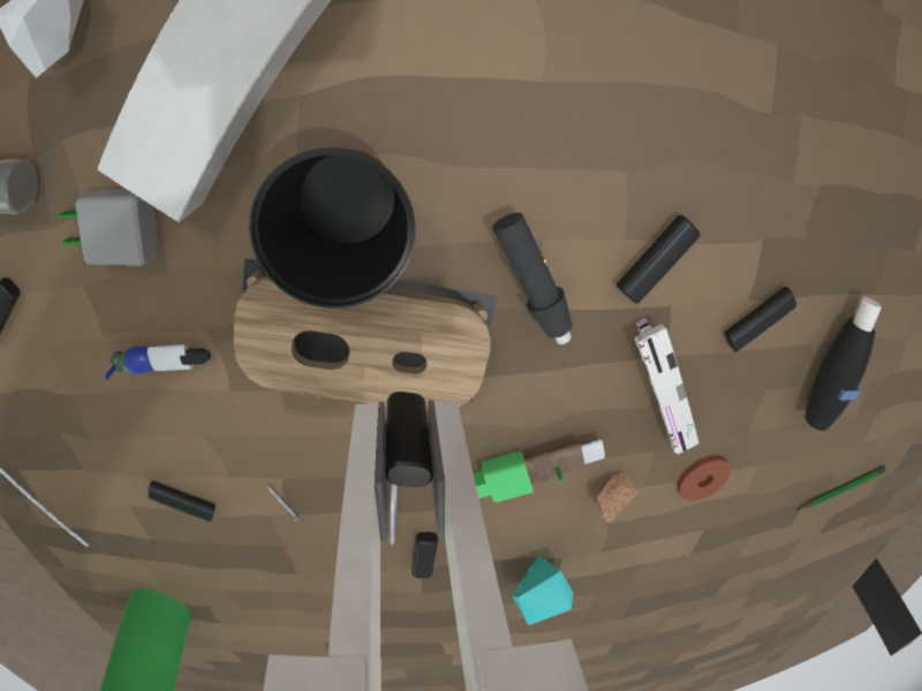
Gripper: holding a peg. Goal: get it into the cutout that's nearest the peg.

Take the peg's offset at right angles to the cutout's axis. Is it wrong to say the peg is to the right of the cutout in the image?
Yes

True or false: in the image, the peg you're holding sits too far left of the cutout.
True

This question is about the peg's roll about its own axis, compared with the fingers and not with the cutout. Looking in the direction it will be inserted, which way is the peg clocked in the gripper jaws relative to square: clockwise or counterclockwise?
Clockwise

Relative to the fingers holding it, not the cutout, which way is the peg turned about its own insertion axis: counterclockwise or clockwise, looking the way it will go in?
Clockwise

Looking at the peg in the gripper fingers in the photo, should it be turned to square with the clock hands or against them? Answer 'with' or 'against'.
against

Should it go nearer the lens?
Yes

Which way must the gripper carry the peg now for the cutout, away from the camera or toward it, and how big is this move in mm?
Toward the camera, 3.1 mm.
